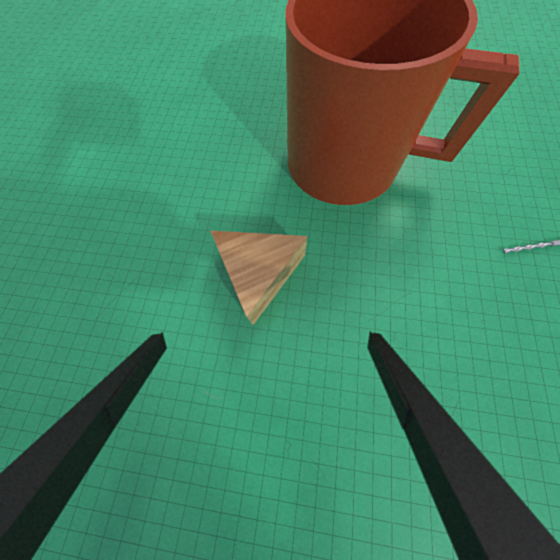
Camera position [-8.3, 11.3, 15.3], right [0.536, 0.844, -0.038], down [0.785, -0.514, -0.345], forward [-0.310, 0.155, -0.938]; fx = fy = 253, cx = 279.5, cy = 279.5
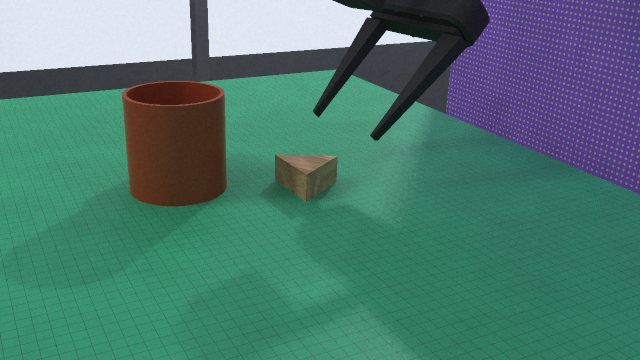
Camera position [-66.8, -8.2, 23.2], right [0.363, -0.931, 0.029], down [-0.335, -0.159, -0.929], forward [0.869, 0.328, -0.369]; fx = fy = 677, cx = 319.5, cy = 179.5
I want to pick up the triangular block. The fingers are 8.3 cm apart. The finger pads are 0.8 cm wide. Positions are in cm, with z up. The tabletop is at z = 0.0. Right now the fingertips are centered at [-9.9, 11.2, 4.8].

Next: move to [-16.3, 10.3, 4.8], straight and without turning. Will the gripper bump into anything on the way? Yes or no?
No

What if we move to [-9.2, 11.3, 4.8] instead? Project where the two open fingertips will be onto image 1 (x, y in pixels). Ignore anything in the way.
[174, 354] and [382, 354]

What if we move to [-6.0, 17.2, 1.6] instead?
[329, 349] and [492, 349]

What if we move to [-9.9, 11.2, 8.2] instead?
[110, 325] and [404, 324]

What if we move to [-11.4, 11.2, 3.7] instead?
[163, 316] and [341, 315]

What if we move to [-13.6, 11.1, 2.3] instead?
[158, 289] and [309, 287]
